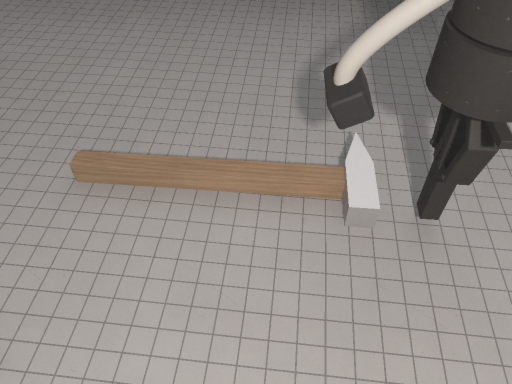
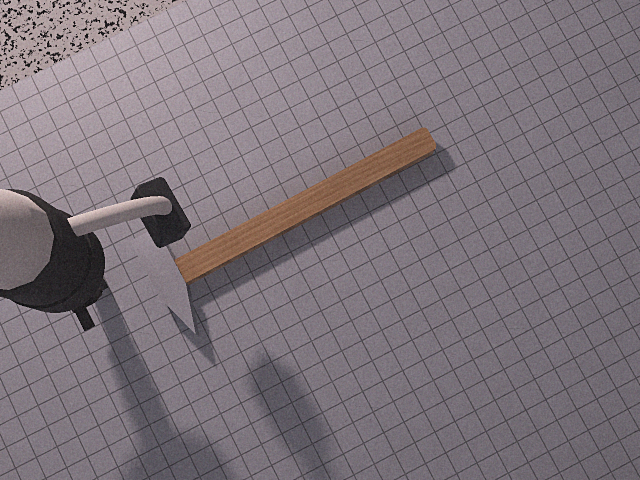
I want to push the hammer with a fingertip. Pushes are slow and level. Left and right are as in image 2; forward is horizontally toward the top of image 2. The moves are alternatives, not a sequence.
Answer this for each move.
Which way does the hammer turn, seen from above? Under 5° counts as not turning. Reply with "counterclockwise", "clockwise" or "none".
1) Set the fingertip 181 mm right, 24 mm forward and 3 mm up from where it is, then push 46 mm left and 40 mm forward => counterclockwise
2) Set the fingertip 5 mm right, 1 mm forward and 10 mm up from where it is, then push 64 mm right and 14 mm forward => none
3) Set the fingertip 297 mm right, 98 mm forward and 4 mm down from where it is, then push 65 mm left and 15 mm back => none
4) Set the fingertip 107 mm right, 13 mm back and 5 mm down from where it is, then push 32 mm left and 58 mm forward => counterclockwise
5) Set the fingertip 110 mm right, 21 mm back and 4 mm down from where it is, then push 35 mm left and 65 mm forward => counterclockwise
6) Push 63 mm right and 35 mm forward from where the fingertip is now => clockwise
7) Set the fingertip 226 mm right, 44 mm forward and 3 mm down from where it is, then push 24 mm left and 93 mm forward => counterclockwise
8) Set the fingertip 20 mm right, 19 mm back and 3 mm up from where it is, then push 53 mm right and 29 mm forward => none
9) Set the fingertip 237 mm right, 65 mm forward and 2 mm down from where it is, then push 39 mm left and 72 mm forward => counterclockwise
